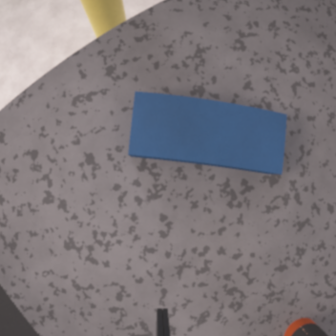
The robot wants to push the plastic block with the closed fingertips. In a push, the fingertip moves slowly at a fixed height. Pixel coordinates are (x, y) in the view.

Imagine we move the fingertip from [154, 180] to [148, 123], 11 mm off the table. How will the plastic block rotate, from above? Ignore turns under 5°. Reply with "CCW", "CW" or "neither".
CW
